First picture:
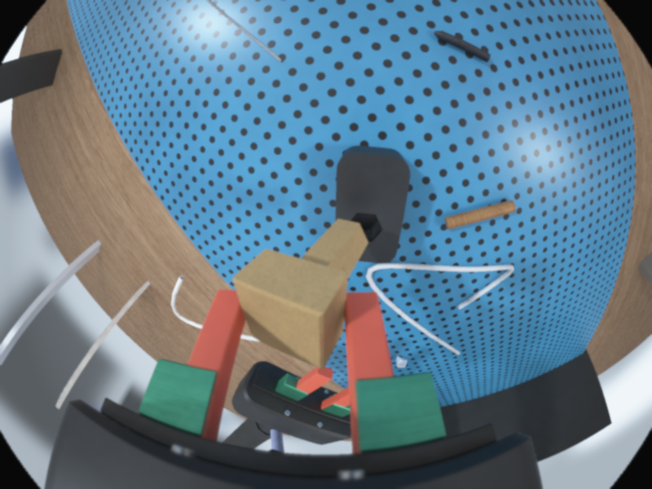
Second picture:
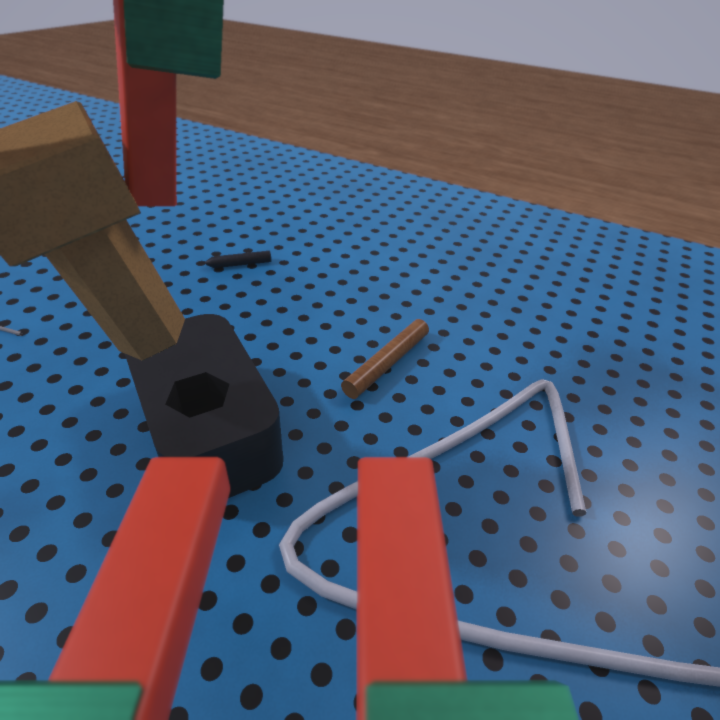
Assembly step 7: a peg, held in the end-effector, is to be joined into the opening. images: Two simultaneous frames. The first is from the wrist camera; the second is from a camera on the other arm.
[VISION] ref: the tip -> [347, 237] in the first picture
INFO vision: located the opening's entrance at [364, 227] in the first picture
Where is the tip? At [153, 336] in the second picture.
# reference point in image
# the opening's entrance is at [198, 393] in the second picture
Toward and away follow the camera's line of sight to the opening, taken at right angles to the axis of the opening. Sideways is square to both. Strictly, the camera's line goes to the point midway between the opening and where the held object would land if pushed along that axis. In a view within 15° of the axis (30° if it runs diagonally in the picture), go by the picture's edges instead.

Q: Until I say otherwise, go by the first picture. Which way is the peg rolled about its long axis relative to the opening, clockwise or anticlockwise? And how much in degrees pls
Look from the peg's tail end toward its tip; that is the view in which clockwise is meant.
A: 0°
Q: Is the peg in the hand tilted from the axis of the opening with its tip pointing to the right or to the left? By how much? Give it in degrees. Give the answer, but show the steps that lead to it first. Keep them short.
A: Tip at [347, 237]
50 mm back along its center line: [306, 293]
If it were straight, that would be at [334, 301]
The difference has a component of 30.0 px to the left
At about 2.43 px/mm, that's 30.0 / 2.43 = 12.3 mm
Its tail end leans asin(12.3 / 50) = 14° that way, so its tip points to the right
Answer: Right, 14°
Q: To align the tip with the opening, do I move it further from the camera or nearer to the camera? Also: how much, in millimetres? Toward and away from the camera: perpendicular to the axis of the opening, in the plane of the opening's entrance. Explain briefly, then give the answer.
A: The first picture: tip at [347, 237], opening at [364, 227]
The second picture: tip at [153, 336], opening at [198, 393]
Let g be the gap along the axis, d the offset away from the first picture's camera, and s the offset to the right in the first picture
s ≈ -9.7 mm
In the first picture it looks 6.2 mm out along the axis: 0.48 g + 0.87 d + 0.06 s = 6.2
In the second picture it looks 23.7 mm out along the axis: 0.73 g - 0.68 d + 0.06 s = 23.7
Solving: g = 26.8 mm, d = -7.0 mm
Answer: Further, 7.0 mm
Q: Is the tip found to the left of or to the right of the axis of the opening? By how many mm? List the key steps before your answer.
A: Tip at [347, 237], opening at [364, 227]
Gap along the axis ≈ 26.7 mm
Pushed straight in, it lands at [351, 216]
Its miss has a component of 14.3 px to the left
Scale that way ≈ 1.47 px/mm
Offset = 14.3 / 1.47 = 9.7 mm
Answer: Left, 9.7 mm
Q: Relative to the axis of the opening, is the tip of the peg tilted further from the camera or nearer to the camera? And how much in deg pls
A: 0°
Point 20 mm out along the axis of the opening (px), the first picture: [363, 243]
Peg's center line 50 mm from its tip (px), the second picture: [70, 212]
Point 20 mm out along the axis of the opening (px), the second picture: [189, 354]
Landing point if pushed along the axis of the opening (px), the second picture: [168, 389]
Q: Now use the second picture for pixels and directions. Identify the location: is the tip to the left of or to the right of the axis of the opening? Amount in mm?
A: Left, 10.1 mm
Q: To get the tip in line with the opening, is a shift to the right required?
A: Yes
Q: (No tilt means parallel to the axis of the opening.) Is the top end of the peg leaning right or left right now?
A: Left
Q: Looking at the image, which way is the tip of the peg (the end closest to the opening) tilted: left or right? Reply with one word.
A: right
